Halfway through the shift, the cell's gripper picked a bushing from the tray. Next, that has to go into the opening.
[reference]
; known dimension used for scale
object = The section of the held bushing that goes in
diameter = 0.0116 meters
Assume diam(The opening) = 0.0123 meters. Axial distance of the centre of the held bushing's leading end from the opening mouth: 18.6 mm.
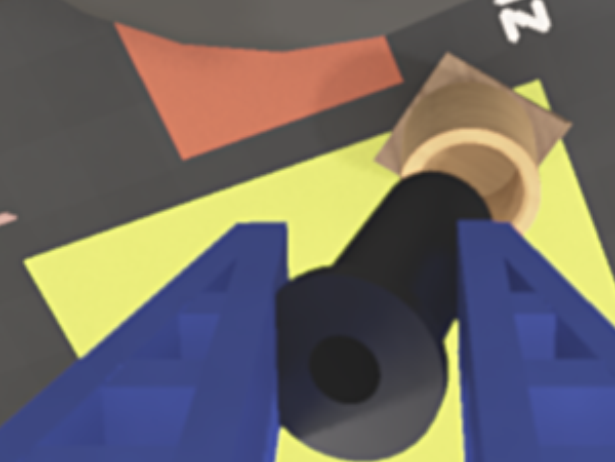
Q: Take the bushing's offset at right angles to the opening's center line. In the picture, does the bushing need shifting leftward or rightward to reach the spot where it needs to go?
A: It needs shifting rightward.
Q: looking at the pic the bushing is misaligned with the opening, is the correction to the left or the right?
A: to the right
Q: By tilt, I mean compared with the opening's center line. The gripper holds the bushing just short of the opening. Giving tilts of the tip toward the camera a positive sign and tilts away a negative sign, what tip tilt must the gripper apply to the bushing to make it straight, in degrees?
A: +6°
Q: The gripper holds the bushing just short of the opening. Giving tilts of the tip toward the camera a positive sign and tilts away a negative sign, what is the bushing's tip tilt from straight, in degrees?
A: -6°
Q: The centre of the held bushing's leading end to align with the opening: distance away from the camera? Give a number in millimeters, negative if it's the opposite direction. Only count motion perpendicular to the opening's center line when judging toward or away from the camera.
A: +6.5
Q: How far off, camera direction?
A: 6.5 mm too close to the camera.
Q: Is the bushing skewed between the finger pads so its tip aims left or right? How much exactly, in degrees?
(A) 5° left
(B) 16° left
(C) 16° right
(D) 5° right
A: C
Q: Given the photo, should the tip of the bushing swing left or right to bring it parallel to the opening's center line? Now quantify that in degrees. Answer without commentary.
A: 14° left
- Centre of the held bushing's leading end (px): (436, 226)
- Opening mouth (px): (469, 194)
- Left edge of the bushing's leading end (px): (378, 221)
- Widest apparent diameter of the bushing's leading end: 121 px
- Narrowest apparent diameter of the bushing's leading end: 107 px
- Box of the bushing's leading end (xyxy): [378, 170, 494, 282]
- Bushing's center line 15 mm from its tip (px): (392, 294)
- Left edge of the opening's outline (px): (415, 194)
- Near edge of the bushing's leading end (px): (436, 170)
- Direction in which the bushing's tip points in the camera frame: [0.27, -0.22, 0.94]
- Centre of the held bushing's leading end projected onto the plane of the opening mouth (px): (437, 142)
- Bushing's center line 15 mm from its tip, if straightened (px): (434, 314)
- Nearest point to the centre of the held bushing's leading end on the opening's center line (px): (473, 284)
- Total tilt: 15°
